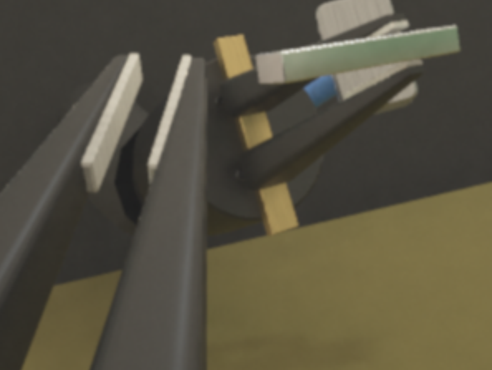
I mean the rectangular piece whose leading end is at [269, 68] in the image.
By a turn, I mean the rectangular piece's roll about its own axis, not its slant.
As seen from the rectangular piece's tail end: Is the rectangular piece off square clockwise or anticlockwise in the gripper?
Anticlockwise

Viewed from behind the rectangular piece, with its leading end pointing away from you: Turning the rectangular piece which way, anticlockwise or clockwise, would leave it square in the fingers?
Clockwise

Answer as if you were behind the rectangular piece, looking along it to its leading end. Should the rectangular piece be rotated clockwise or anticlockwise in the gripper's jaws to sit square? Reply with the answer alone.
Clockwise

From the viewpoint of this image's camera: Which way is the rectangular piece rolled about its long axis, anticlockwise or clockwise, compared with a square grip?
Clockwise

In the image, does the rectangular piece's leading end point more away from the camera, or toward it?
Toward
